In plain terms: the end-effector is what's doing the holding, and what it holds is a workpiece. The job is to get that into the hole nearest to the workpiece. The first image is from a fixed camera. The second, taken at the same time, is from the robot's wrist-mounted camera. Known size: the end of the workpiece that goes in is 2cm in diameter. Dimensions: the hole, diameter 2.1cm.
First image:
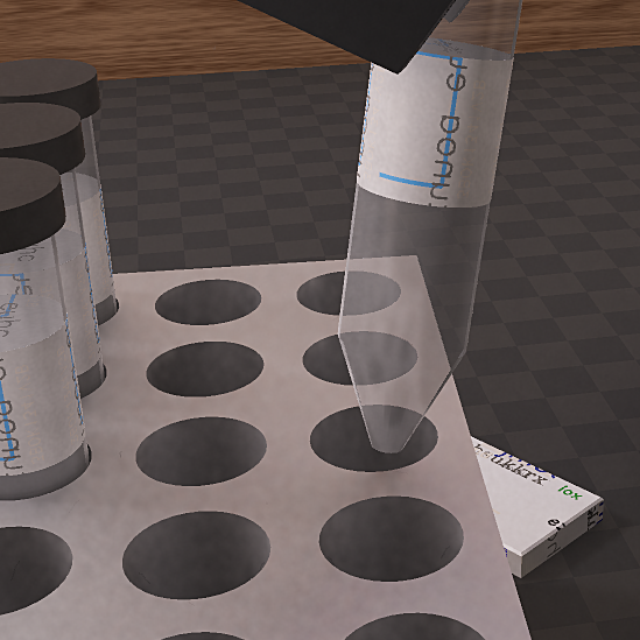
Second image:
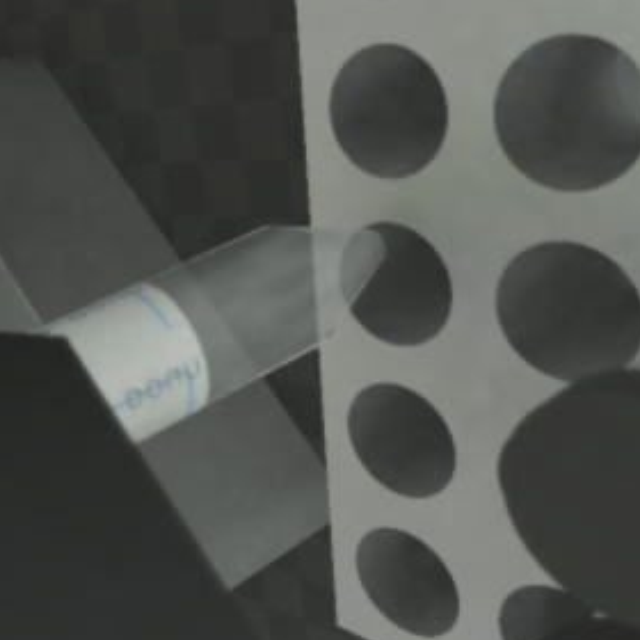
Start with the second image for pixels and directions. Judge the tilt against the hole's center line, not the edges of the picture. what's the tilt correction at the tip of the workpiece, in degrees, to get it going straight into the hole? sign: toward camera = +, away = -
-12°
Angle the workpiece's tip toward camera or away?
away
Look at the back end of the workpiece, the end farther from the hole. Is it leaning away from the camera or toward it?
Away
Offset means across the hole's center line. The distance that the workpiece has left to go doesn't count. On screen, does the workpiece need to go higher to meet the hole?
No
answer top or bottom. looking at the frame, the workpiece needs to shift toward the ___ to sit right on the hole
bottom
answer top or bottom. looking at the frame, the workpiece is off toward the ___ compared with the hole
top
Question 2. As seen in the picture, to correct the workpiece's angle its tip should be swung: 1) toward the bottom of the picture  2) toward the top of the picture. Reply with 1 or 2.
1
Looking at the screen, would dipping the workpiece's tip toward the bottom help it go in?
Yes
